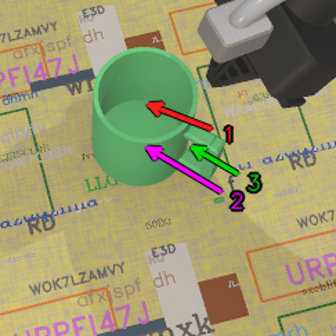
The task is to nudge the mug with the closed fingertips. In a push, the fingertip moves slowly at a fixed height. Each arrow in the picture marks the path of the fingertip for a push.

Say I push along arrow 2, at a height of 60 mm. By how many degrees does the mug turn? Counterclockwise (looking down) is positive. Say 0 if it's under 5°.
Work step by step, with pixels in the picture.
The push goes from (220, 191) to (148, 148).
In the picture, it goes mostly left.
The center of mass is at (148, 126). Projected to the push's height, it's at (150, 116).
The push's line passes below the center of mass.
Pushing left, below the center of mass, turns it clockwise.
Answer: -7
